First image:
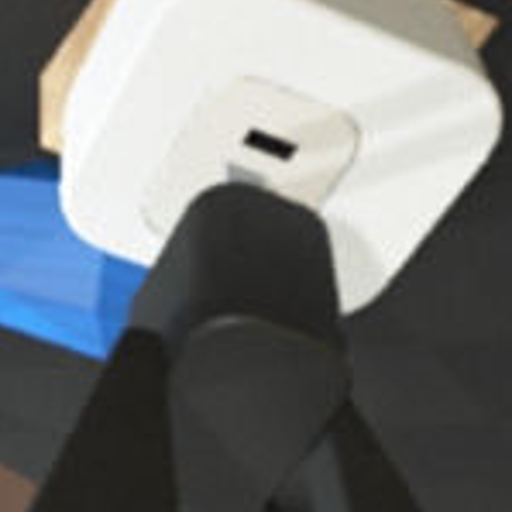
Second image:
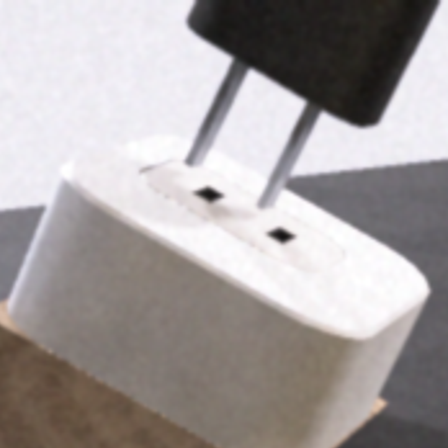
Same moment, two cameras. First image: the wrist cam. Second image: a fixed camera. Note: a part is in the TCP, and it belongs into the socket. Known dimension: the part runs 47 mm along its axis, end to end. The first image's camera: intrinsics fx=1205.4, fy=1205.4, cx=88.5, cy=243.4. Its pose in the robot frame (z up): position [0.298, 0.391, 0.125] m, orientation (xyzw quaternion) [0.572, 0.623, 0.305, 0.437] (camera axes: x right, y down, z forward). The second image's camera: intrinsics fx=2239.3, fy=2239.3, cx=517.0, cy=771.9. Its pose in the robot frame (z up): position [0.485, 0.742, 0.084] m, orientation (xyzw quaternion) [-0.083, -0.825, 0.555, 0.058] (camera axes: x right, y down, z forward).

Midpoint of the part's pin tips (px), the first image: (223, 202)
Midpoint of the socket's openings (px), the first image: (249, 177)
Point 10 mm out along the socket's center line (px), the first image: (255, 217)
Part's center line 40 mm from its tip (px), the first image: (229, 382)
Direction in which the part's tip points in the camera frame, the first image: [0.07, -0.58, 0.81]
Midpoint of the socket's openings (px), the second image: (245, 214)
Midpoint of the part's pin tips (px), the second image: (227, 187)
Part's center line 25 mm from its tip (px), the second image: (300, 38)
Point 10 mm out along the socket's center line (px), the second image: (271, 155)
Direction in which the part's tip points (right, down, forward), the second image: [-0.48, 0.80, 0.35]
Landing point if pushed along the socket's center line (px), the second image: (223, 197)
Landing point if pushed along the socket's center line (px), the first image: (222, 195)

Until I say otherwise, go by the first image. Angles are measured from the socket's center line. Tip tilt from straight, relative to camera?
4° away from the camera.

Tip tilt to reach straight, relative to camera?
4° toward the camera.

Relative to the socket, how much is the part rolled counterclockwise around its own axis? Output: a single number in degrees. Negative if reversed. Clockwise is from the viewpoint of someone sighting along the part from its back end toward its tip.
+1

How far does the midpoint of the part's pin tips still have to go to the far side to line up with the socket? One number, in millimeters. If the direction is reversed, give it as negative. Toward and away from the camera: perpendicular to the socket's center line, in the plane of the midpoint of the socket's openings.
-3

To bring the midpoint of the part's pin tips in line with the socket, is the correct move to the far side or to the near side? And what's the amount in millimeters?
Near side, 3 mm

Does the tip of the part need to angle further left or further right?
Further left
